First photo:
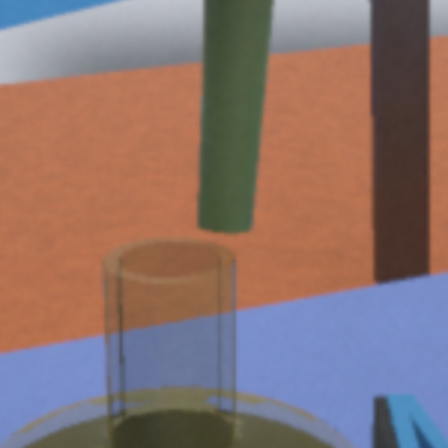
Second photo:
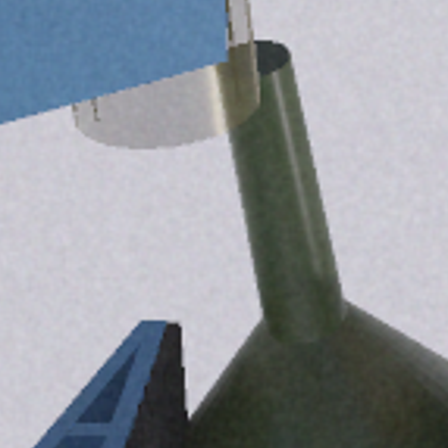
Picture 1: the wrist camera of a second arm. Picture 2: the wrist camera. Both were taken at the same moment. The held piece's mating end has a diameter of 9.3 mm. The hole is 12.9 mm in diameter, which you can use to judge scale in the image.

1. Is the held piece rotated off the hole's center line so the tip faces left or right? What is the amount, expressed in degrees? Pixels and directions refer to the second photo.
5 degrees left
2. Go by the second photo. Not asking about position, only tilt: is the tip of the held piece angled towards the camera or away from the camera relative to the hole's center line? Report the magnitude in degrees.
5 degrees towards
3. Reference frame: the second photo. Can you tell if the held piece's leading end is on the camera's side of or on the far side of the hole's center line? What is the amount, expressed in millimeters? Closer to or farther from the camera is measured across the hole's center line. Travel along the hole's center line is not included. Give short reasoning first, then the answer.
The second photo: tip at (252,59), hole at (168,105)
The first photo: tip at (224,227), hole at (169,259)
Let g be the gap along the axis, d the offset away from the second photo's camera, and s the offset to the right in the second photo
s ≈ 8.3 mm
In the second photo it looks -3.3 mm out along the axis: 0.9 g - 0.43 d + 0.02 s = -3.3
In the first photo it looks 7.4 mm across the axis (right is positive): 0.98 d - 0.21 s = 7.4
Solving: g = 0.6 mm, d = 9.3 mm
=> 9.3 mm to the far side
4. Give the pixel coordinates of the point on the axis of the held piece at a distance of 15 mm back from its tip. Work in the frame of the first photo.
(231,115)
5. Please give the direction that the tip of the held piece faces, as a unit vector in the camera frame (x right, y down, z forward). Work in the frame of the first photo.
[-0.06, 0.98, 0.16]
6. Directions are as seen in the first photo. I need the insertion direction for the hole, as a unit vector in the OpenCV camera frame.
[0.00, 0.97, 0.26]
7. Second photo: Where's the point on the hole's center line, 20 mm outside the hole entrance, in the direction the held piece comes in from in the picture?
(195,289)
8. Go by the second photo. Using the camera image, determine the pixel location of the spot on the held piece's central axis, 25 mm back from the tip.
(293,256)
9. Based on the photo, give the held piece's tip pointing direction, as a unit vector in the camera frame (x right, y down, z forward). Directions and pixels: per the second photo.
[-0.10, -0.84, -0.53]
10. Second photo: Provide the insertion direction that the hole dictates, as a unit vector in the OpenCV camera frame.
[-0.05, -0.90, -0.44]
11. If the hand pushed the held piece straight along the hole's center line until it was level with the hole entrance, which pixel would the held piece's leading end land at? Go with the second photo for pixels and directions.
(252,53)
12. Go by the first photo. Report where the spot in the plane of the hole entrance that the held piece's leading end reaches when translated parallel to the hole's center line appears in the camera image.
(224,231)
